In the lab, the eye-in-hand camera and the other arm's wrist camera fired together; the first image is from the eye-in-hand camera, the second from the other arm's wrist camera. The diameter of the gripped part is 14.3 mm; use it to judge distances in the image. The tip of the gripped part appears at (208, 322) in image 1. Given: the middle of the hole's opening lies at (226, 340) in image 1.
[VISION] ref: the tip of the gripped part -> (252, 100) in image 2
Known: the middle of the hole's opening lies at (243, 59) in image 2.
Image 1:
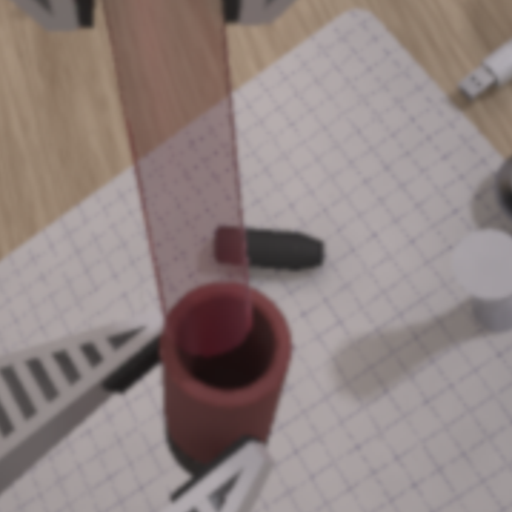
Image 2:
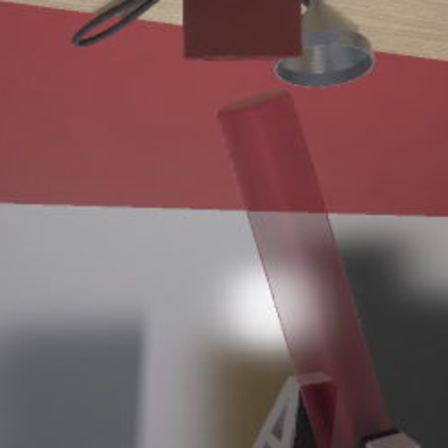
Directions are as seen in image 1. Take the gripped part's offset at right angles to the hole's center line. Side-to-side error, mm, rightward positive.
-3 mm
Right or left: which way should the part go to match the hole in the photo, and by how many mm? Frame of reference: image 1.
Right, 3 mm
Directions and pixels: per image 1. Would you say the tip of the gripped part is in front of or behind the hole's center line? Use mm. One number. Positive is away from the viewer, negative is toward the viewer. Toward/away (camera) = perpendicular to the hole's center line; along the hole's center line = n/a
-1
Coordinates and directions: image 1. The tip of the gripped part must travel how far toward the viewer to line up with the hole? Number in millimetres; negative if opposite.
-1
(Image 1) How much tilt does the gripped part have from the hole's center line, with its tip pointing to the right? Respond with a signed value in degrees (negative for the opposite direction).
8
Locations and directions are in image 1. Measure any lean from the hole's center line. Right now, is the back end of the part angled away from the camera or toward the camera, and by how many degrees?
Away from the camera, 14 degrees
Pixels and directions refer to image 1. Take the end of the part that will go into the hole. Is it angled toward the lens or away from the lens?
Toward the lens
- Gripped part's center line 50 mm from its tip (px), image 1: (172, 69)
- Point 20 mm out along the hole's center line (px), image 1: (232, 287)
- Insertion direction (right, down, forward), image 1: [0.02, 0.61, 0.79]
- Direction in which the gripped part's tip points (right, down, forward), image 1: [0.13, 0.78, 0.61]
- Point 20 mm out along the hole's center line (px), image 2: (245, 164)
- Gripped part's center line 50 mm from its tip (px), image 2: (329, 355)
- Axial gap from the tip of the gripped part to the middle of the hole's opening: 8 mm
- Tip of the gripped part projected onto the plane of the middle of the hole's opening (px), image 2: (252, 58)
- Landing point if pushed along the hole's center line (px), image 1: (207, 341)
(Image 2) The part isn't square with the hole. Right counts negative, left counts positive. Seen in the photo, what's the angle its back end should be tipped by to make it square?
15°
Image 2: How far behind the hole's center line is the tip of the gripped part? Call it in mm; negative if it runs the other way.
-3
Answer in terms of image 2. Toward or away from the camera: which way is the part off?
Toward the camera
